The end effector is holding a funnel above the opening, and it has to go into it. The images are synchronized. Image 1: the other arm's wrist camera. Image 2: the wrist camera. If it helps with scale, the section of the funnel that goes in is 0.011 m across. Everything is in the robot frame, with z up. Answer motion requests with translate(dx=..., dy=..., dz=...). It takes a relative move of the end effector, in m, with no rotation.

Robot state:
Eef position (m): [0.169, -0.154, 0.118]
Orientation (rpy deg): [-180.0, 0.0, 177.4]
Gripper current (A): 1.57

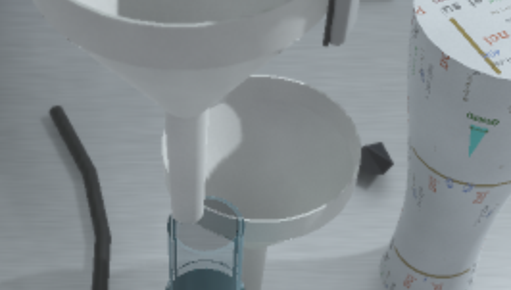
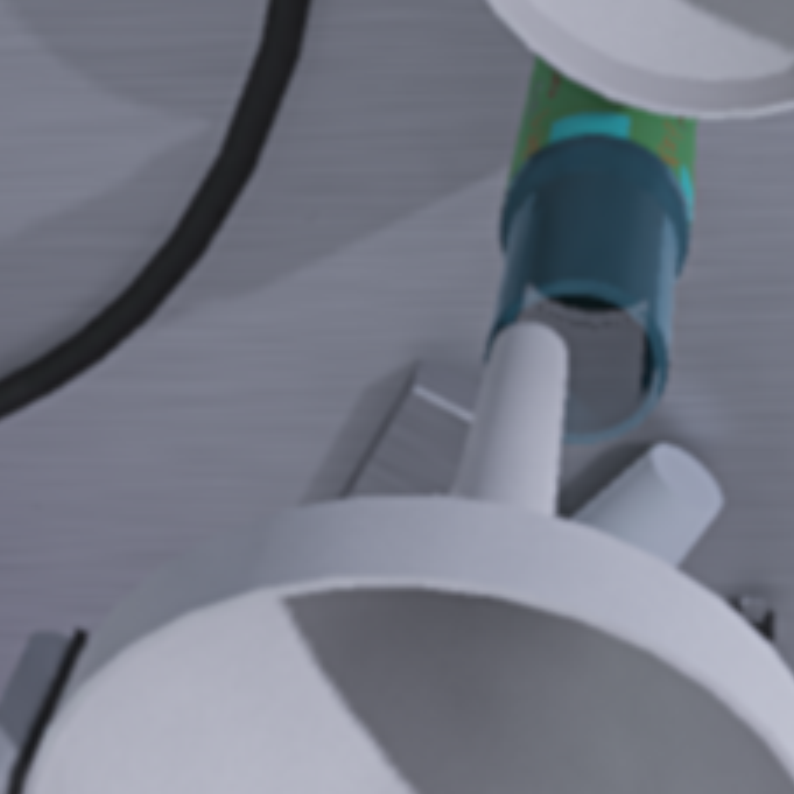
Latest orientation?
[-180.0, 0.0, 177.4]
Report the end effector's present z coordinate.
0.118
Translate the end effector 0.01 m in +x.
translate(dx=0.010, dy=0.000, dz=0.000)
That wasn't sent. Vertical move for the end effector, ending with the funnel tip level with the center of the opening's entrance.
translate(dx=0.000, dy=0.000, dz=-0.002)
